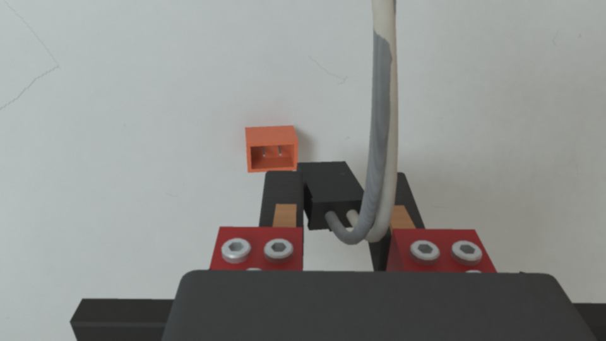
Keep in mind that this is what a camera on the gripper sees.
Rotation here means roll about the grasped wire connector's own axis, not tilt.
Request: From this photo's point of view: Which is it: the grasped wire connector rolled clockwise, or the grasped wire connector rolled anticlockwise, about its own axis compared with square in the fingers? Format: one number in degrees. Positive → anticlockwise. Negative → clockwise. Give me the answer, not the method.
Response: -5
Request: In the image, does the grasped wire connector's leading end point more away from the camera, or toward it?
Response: Away
